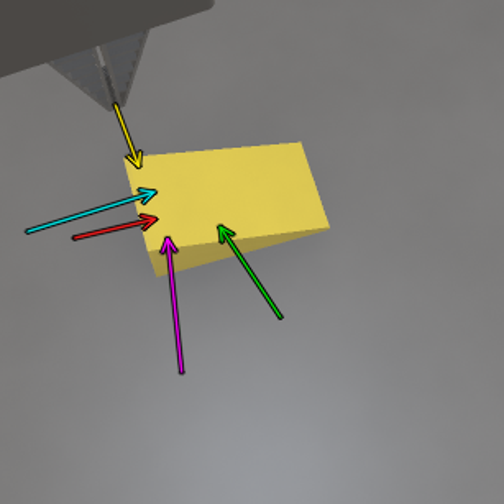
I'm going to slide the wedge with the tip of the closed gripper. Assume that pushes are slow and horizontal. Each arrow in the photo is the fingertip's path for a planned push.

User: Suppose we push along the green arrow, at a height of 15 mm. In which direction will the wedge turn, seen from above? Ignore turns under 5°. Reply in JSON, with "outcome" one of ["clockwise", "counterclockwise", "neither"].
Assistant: {"outcome": "neither"}
